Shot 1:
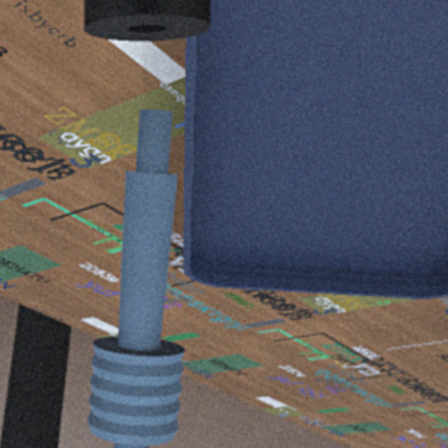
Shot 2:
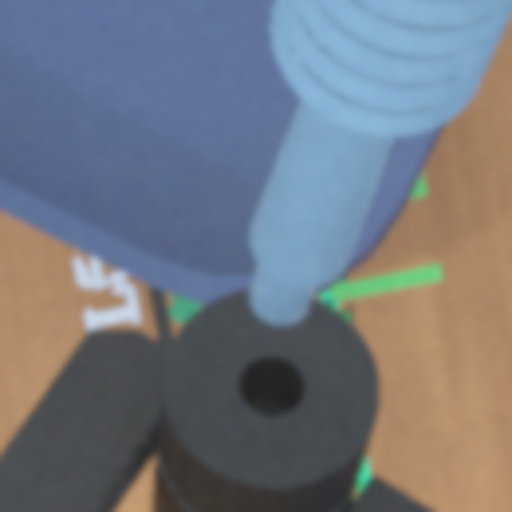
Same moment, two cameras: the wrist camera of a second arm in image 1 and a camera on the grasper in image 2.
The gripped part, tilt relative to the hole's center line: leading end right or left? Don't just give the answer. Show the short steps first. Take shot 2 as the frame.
Leading end at (279,298)
20 mm back along its center line: (350,112)
If it were straight, that would be at (311,113)
The difference has a component of 38.1 px right
At about 19.72 px/mm, that's 38.1 / 19.72 = 1.9 mm
Its tail end leans asin(1.9 / 20) = 5° that way, so its leading end points left
Answer: Left
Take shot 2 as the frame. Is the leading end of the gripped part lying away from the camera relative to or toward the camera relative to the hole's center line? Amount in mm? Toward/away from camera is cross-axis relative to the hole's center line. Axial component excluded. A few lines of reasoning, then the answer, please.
Shot 2: leading end at (279,298), hole at (271,386)
Shot 1: leading end at (156,110), hole at (147,28)
Let g be the gap along the axis, d the offset away from shot 2's camera, and s the offset to the right in shot 2
s ≈ -0.5 mm
In shot 2 it looks 5.1 mm out along the axis: 0.44 g + 0.9 d = 5.1
In shot 1 it looks 8.7 mm out along the axis: 0.98 g + 0.19 d + 0.07 s = 8.7
Solving: g = 8.6 mm, d = 1.4 mm
Answer: Away, 1.4 mm
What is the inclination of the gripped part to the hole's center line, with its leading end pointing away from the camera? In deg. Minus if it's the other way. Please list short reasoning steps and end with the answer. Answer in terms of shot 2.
If it were straight, the gripped part would be seen about 28° from end-on
It's seen about 30° from end-on
Its tail end leans 30 - 28 = 2° away from the camera, so its leading end points toward the camera
Answer: -2
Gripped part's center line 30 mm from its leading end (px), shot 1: (136,376)
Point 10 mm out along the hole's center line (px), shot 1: (147,122)
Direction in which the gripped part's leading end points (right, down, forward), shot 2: [-0.20, 0.29, 0.94]
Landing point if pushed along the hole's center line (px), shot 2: (267,364)
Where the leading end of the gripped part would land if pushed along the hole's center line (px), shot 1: (155,31)
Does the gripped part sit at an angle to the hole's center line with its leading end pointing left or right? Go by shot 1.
Right
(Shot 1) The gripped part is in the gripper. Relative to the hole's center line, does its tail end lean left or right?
Left
